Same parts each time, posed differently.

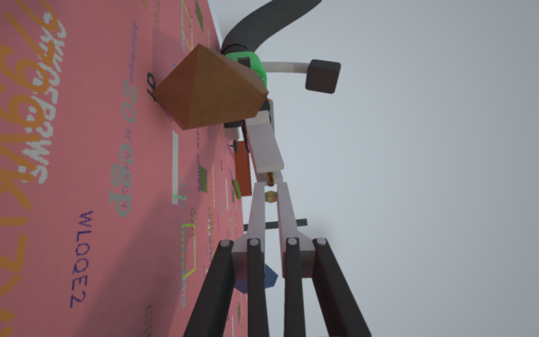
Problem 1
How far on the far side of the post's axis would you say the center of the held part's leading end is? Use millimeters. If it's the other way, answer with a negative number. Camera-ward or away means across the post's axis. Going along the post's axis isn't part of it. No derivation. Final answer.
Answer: 0.2
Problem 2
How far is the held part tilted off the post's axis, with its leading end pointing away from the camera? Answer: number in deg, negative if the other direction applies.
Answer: 0
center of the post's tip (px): [270, 184]
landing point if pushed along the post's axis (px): [270, 185]
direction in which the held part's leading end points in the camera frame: [-0.02, -0.78, 0.63]

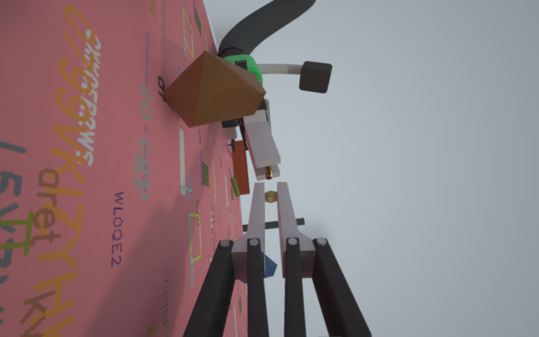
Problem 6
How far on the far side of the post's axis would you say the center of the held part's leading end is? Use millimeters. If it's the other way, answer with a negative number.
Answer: -7.5
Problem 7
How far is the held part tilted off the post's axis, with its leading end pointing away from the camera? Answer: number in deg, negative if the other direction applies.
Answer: 0
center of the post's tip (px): [268, 177]
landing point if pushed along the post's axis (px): [269, 172]
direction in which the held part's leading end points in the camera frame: [-0.08, -0.76, 0.64]

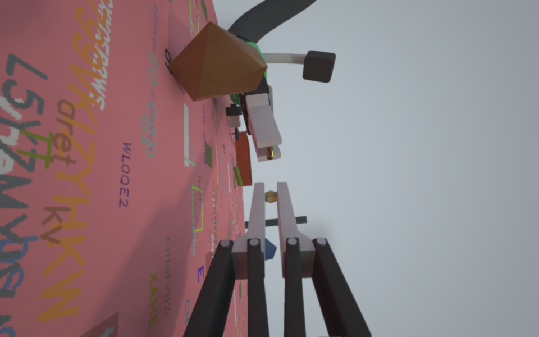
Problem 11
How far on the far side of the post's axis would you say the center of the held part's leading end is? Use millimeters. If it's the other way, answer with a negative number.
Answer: 0.0
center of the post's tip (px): [269, 158]
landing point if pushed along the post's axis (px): [269, 158]
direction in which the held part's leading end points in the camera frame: [-0.02, -0.77, 0.64]

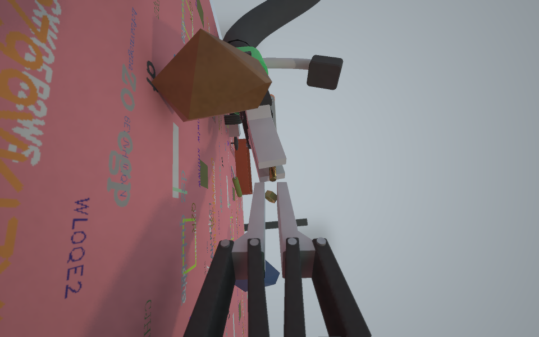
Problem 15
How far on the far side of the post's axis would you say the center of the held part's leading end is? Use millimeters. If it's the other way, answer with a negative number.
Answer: 5.5
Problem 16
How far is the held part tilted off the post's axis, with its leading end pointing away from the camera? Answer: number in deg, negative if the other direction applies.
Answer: -9
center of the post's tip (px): [272, 179]
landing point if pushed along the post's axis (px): [272, 183]
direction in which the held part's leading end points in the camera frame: [0.53, -0.73, 0.42]

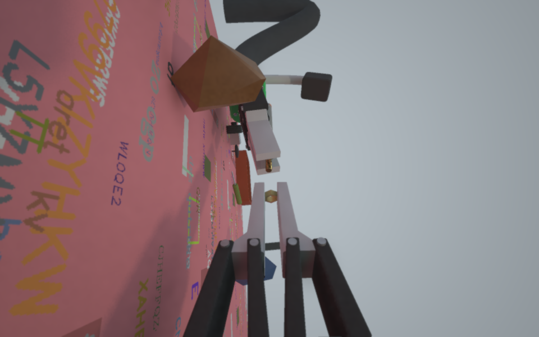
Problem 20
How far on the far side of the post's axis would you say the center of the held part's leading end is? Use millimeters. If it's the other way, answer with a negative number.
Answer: -3.8
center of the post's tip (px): [268, 170]
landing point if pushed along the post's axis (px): [270, 167]
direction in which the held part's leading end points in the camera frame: [-0.05, -0.70, 0.71]

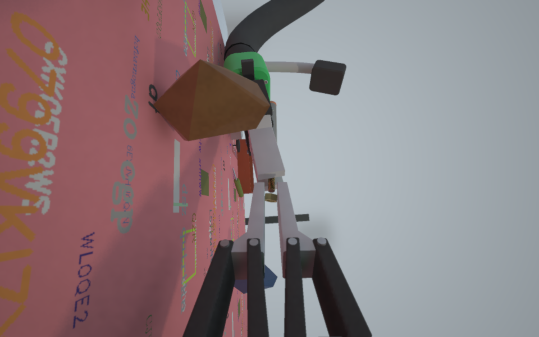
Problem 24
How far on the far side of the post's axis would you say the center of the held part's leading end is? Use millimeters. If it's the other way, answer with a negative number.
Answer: -3.8
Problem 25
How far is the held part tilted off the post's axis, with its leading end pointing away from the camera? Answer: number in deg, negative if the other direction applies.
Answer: -18
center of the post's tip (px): [271, 191]
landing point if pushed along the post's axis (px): [271, 188]
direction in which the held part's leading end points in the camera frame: [0.14, -0.93, 0.34]

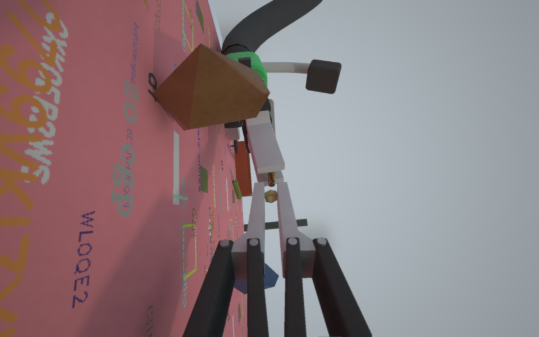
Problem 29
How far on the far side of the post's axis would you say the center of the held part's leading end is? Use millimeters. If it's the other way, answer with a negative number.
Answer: 0.1
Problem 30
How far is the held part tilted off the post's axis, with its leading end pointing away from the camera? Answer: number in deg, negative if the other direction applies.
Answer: 6
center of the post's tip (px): [271, 185]
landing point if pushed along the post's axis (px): [270, 185]
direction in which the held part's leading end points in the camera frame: [-0.20, -0.68, 0.70]

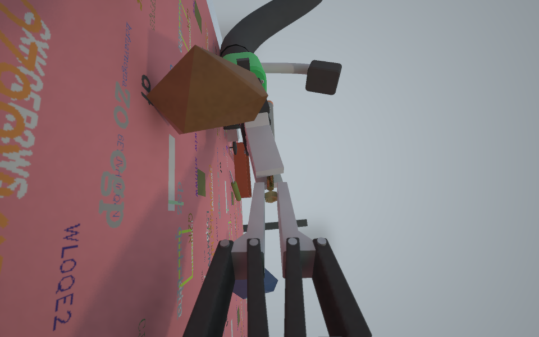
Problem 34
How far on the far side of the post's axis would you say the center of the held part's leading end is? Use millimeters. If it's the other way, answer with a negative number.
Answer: 1.5
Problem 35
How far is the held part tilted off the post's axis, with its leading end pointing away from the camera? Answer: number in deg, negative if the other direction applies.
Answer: -2
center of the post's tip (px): [270, 189]
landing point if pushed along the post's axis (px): [270, 190]
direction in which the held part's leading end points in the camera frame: [-0.16, -0.78, 0.61]
